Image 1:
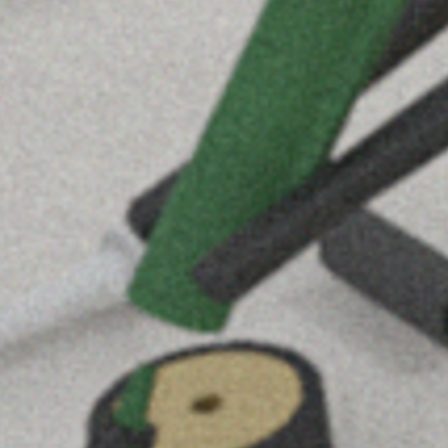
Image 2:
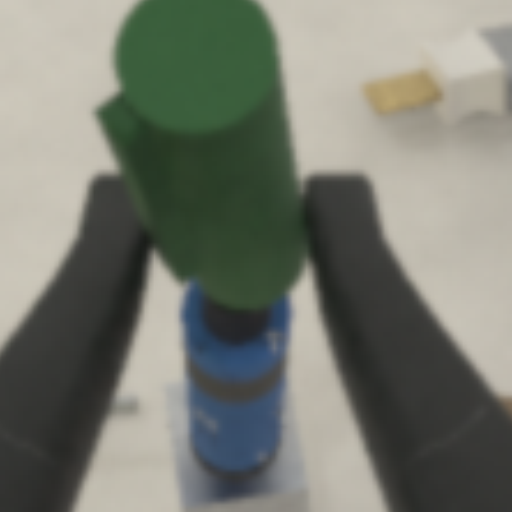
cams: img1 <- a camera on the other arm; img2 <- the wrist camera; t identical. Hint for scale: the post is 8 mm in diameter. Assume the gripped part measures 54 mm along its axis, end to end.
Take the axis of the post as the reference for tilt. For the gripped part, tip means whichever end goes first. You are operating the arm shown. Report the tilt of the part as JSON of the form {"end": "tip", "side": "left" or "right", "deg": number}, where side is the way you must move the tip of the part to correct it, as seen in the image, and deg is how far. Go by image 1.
{"end": "tip", "side": "right", "deg": 6}

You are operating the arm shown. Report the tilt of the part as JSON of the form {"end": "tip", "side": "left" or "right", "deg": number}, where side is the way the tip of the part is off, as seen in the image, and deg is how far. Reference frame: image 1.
{"end": "tip", "side": "left", "deg": 6}

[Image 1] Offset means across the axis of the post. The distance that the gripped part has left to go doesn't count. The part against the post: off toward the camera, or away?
away

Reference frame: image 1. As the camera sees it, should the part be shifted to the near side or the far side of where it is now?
the near side

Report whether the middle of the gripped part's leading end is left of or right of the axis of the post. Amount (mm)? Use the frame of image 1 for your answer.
right, 0.6 mm

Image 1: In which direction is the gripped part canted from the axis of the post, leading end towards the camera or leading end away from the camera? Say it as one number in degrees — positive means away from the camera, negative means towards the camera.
2
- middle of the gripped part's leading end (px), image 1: (174, 312)
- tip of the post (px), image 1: (149, 366)
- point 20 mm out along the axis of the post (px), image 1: (207, 204)
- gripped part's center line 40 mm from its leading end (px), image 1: (323, 4)
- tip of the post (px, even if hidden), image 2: (236, 259)
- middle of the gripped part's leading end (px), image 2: (247, 250)
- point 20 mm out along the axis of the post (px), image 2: (237, 189)
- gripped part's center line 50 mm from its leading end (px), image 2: (200, 72)
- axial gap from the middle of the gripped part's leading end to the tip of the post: 6.5 mm
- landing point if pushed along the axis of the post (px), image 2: (247, 271)
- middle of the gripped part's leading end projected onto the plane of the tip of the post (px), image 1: (155, 364)

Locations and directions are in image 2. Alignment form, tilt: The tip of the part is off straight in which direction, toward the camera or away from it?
The tip is off straight by 4° away from the camera.

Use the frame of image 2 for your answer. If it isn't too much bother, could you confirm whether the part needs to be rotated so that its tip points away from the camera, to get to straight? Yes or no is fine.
No
